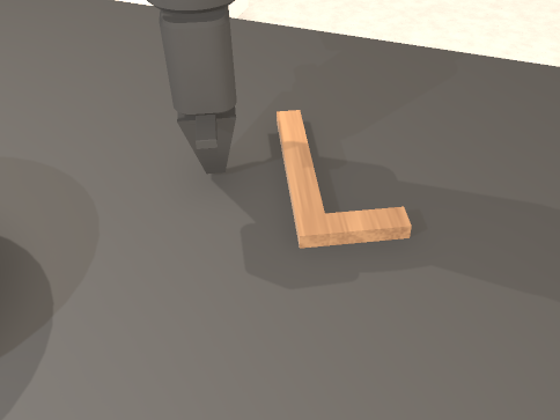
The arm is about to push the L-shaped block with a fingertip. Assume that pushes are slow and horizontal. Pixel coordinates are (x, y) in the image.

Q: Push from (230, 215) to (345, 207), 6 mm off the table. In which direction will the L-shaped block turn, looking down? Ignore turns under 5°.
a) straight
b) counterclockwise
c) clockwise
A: b
